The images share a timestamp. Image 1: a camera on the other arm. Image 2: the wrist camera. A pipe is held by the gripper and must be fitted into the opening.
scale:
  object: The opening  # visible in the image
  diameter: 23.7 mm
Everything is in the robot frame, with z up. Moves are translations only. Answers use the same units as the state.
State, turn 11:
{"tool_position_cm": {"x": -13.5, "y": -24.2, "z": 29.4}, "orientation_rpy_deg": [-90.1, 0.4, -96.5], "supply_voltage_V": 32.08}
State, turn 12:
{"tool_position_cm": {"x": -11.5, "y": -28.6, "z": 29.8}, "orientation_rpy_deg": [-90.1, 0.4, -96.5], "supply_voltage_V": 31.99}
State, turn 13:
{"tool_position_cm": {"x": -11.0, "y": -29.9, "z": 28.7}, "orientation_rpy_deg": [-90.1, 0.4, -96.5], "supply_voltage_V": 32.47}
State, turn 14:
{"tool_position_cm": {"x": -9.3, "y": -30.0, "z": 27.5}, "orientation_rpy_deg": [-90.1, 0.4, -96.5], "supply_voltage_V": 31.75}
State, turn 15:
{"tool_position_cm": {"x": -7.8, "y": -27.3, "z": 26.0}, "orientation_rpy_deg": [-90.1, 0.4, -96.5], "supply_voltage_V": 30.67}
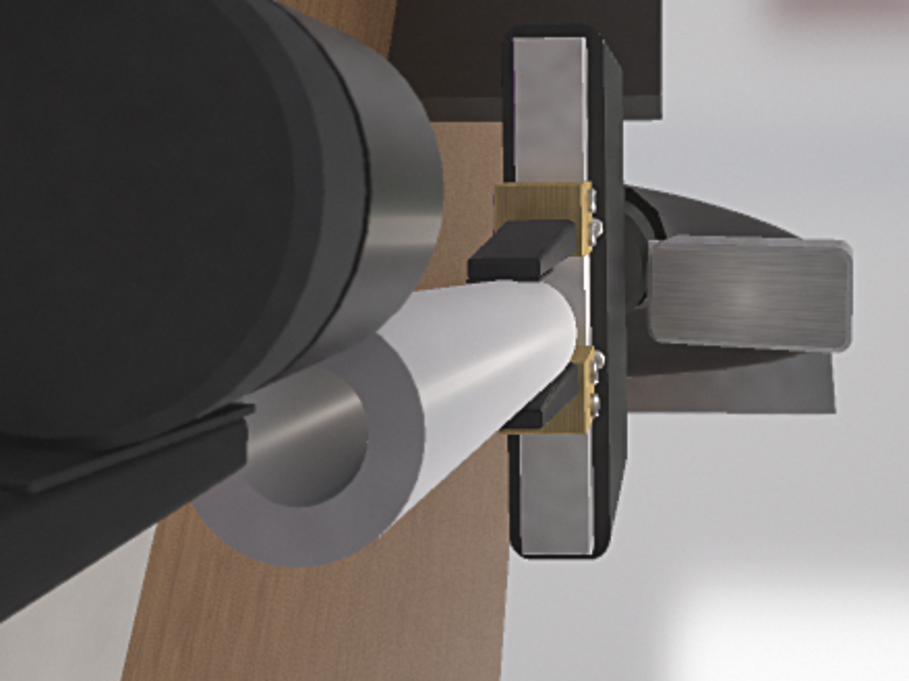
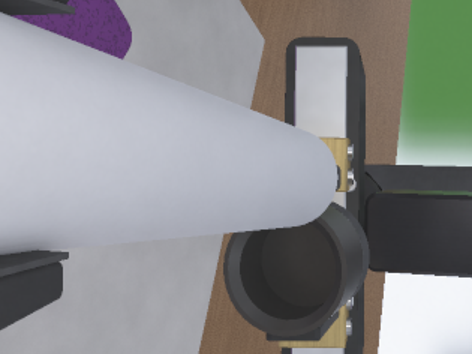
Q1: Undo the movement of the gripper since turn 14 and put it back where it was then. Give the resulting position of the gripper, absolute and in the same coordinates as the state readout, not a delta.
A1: {"x": -9.3, "y": -30.0, "z": 27.5}
